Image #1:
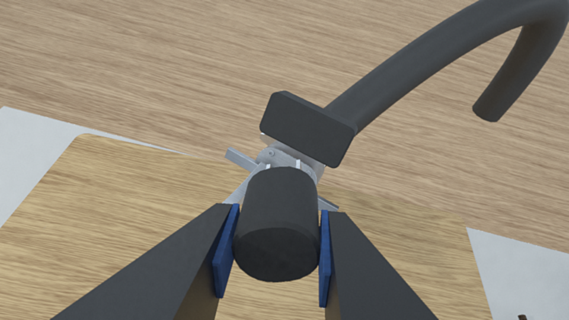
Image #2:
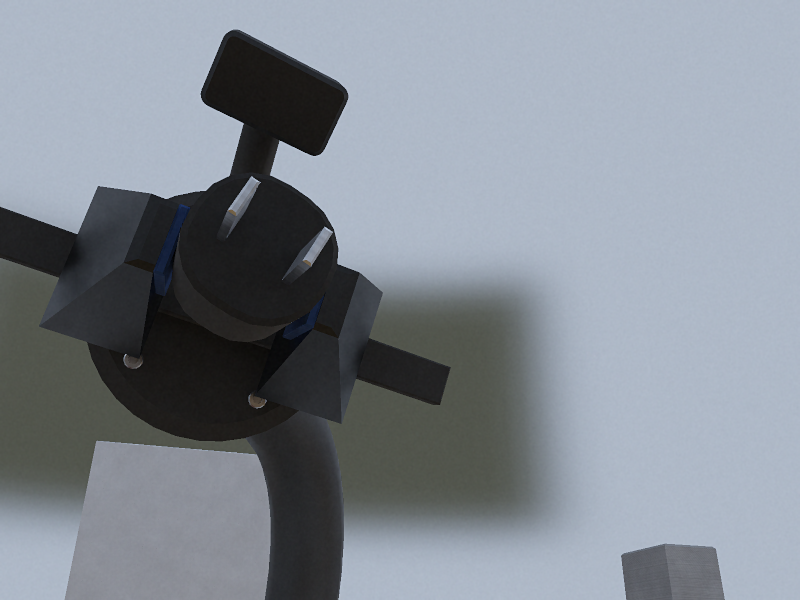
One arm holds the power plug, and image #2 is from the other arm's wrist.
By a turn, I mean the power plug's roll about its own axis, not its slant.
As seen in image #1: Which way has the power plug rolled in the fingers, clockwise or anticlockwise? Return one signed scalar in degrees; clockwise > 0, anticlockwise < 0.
-13
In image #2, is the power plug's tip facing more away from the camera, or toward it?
toward
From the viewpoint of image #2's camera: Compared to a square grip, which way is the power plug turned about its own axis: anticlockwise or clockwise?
clockwise
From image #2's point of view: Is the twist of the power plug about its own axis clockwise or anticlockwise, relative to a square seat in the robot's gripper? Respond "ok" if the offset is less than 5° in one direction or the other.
clockwise
